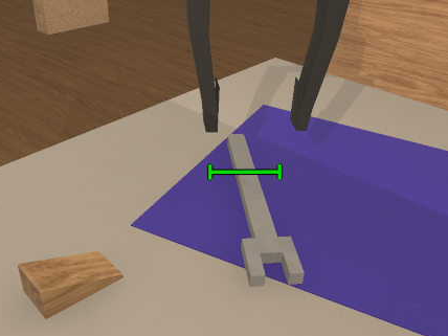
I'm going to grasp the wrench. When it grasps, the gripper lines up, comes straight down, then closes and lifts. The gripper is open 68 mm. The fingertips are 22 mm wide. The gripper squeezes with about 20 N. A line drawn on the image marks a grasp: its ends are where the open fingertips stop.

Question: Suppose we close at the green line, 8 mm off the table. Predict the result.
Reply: It's held firmly, and lifts cleanly.
